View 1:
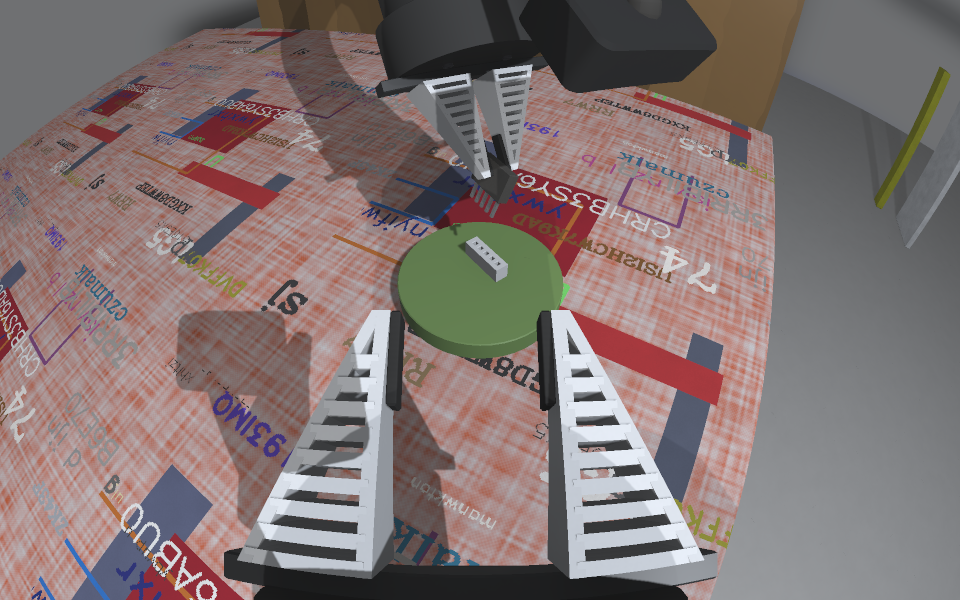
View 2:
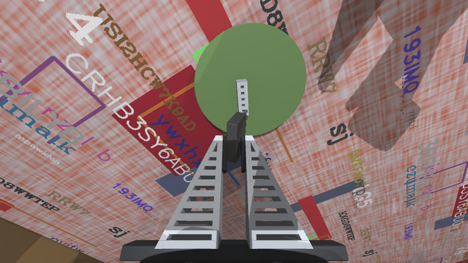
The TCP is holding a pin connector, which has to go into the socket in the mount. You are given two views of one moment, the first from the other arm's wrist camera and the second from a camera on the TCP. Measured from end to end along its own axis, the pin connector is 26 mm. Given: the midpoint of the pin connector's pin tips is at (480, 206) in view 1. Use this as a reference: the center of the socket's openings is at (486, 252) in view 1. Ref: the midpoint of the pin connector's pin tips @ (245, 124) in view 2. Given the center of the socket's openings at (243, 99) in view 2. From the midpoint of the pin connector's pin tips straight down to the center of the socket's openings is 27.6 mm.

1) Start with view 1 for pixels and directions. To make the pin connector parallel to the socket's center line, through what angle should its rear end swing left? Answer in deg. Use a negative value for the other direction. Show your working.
Leading end at (480, 206)
20 mm back along its center line: (495, 174)
If it were straight, that would be at (481, 175)
The difference has a component of 13.8 px right
At about 1.96 px/mm, that's 13.8 / 1.96 = 7.0 mm
Its rear end leans asin(7.0 / 20) = 20° that way, so its leading end points left
Answer: 20
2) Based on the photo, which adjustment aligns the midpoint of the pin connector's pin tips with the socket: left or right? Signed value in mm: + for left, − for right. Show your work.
Leading end at (480, 206), socket at (486, 252)
Gap along the axis ≈ 27.6 mm
Pushed straight in, it lands at (480, 244)
Its miss has a component of 6.2 px left
Scale that way ≈ 1.76 px/mm
Offset = 6.2 / 1.76 = 3.5 mm
Answer: -3.5
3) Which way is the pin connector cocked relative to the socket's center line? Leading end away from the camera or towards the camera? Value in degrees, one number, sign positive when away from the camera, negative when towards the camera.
-14
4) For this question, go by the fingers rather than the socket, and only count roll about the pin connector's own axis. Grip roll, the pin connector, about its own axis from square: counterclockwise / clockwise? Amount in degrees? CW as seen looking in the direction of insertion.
Clockwise, 1°
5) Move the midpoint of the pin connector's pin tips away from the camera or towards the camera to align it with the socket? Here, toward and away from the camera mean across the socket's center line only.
Towards
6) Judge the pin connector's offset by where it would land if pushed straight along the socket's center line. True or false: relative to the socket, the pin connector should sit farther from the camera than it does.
False
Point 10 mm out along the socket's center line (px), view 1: (486, 239)
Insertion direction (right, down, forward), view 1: [0.00, 0.64, 0.77]
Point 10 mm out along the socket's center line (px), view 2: (244, 104)
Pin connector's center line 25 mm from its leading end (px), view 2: (232, 143)
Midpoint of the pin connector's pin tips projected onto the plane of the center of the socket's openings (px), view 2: (241, 108)
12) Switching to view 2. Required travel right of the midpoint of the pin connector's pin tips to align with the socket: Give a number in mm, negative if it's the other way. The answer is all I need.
3.3
